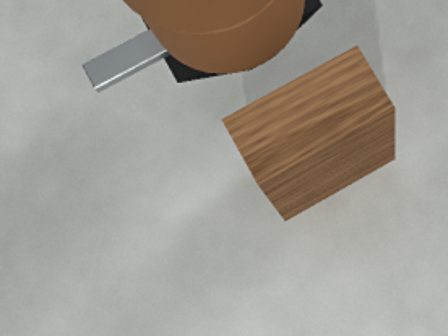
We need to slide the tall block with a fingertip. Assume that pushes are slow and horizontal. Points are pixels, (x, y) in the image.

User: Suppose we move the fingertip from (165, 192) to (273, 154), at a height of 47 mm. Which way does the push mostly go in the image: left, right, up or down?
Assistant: right

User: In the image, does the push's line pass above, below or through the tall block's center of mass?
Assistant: Through it

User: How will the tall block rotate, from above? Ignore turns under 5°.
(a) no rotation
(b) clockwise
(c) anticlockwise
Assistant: a
